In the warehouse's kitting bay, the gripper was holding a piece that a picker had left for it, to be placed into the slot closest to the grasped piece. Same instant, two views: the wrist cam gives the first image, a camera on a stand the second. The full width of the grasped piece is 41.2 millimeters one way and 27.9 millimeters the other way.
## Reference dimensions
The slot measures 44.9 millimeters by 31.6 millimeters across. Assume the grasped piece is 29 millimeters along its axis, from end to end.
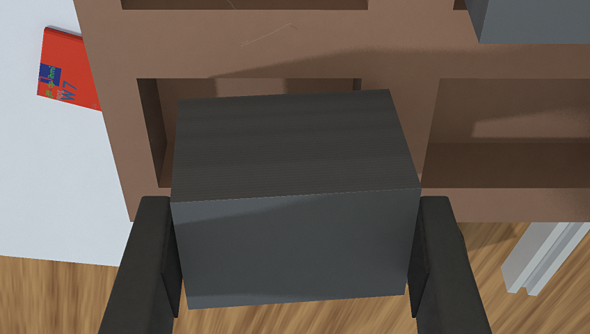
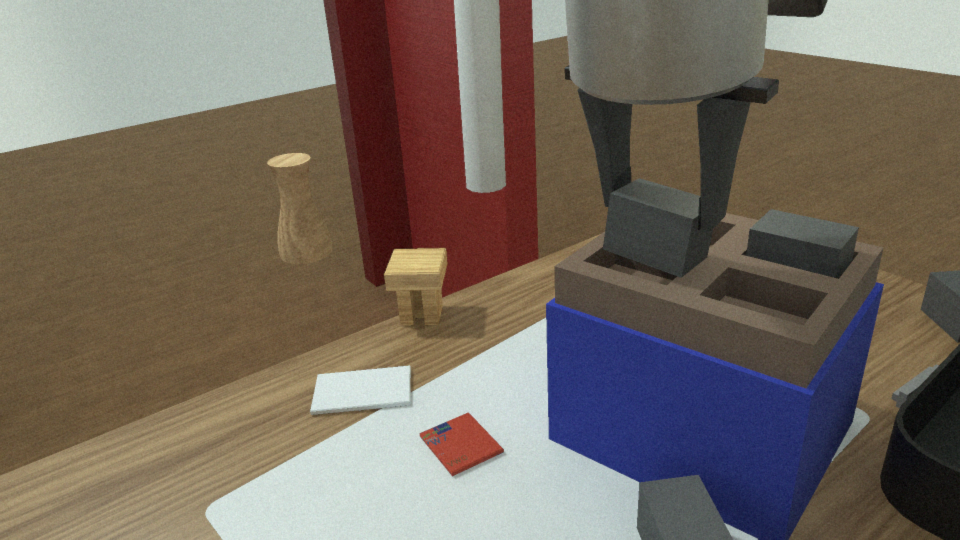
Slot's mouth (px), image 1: (252, 137)
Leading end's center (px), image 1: (285, 149)
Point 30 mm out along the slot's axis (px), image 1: (245, 246)
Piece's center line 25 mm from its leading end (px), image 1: (295, 236)
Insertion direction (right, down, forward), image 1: [0.00, -0.70, 0.71]
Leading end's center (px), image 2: (654, 253)
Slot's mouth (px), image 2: (639, 259)
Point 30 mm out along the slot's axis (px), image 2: (642, 203)
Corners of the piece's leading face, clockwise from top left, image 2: (602, 249), (630, 231), (707, 257), (681, 277)
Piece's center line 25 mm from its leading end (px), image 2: (663, 205)
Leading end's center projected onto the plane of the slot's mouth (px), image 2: (654, 262)
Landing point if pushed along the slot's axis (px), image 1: (285, 133)
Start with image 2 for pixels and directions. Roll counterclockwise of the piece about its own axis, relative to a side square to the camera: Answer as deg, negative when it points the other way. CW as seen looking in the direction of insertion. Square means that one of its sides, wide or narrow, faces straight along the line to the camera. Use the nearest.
-23
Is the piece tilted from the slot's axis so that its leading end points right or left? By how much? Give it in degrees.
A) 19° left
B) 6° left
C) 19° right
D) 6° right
B
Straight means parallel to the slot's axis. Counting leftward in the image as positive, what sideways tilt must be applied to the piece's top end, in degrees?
6°
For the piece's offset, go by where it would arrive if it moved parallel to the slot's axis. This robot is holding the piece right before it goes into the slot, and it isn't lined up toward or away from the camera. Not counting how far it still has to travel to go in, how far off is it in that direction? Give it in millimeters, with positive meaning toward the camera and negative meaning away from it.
+2.1 mm
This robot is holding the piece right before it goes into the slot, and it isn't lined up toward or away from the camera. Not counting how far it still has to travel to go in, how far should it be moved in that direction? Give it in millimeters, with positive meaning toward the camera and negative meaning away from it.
-2.1 mm
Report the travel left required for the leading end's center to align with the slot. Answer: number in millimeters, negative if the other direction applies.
+7.0
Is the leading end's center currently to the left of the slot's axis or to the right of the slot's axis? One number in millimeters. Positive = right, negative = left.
+7.0
